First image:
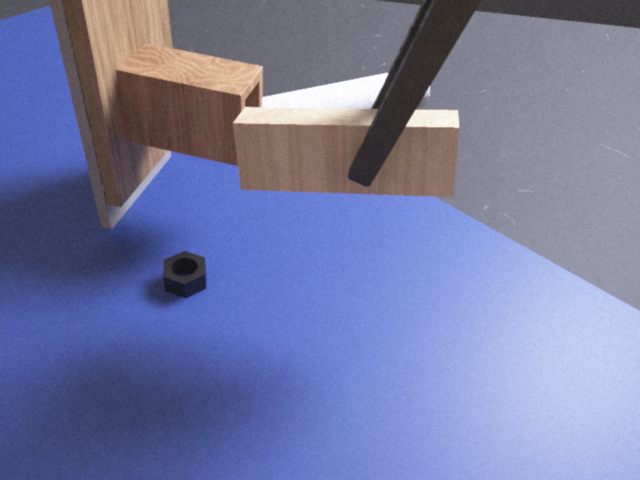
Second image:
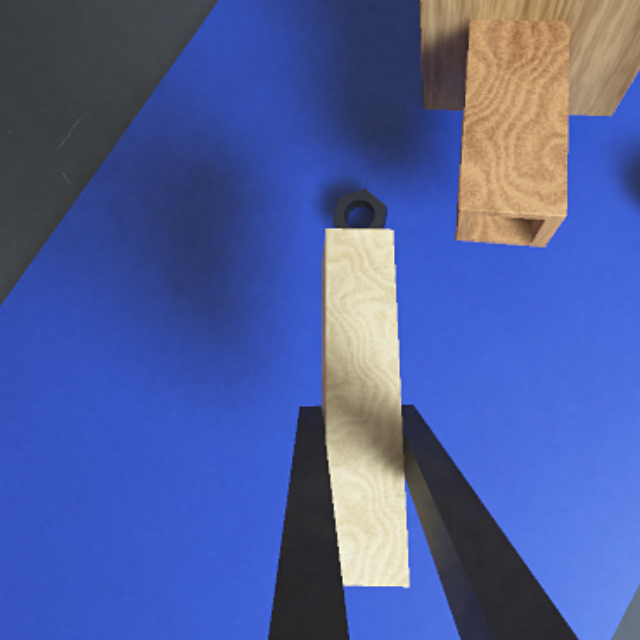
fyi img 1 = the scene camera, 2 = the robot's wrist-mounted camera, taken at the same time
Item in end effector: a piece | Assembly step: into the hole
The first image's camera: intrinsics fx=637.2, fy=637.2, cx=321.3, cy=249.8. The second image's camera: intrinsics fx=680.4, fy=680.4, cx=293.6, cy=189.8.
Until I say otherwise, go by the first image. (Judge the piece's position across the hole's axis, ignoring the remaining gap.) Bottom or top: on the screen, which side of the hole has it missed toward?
bottom
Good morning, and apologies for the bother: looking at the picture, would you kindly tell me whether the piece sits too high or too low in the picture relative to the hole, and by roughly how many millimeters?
Too low, by 14 mm
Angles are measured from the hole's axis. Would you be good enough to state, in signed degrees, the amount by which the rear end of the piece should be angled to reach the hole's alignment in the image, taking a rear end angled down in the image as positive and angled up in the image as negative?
+10°
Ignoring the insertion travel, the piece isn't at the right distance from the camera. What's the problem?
It's too close to the camera.
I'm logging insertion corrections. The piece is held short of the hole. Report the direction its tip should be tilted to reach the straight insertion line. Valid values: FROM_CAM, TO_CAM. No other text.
FROM_CAM
